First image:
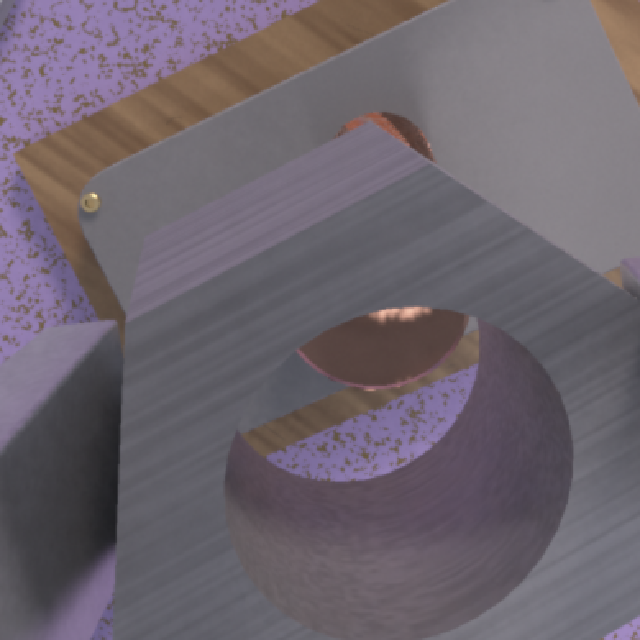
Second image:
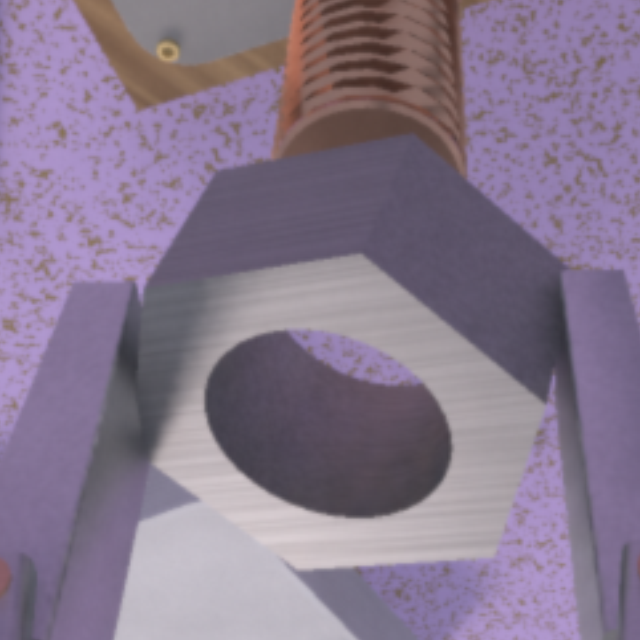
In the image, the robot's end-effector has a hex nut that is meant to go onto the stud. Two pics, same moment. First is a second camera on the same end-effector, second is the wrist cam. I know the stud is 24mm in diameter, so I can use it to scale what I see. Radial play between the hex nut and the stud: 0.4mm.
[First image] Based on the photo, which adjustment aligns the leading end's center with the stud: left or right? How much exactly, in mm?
Right, 1.7 mm
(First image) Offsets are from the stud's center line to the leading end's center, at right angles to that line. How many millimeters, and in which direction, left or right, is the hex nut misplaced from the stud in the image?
1.7 mm, left
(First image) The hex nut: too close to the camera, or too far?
Too close
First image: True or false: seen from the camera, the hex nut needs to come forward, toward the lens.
False
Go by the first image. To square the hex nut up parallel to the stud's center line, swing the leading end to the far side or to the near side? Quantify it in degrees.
0 degrees
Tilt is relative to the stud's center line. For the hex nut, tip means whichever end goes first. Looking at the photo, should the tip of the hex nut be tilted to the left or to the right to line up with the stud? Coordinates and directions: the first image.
To the right.
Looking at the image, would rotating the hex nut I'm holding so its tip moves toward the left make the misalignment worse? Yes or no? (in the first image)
Yes
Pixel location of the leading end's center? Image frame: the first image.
(351, 356)
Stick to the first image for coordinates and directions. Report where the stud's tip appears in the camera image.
(373, 296)
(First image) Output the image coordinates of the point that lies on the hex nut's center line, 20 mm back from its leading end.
(403, 476)
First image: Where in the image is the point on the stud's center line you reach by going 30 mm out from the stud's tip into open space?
(366, 418)
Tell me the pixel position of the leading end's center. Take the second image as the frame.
(377, 299)
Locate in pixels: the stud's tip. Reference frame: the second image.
(368, 184)
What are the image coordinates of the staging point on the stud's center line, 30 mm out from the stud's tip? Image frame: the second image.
(359, 360)
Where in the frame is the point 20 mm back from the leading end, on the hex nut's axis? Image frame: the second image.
(327, 425)
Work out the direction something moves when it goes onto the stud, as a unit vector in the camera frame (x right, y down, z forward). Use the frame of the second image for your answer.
[0.00, -0.64, 0.77]
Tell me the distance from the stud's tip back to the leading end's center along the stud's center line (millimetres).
19.5 mm
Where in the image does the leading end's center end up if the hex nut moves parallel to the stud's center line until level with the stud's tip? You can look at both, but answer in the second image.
(381, 190)
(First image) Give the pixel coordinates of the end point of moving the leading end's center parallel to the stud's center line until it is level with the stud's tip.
(358, 289)
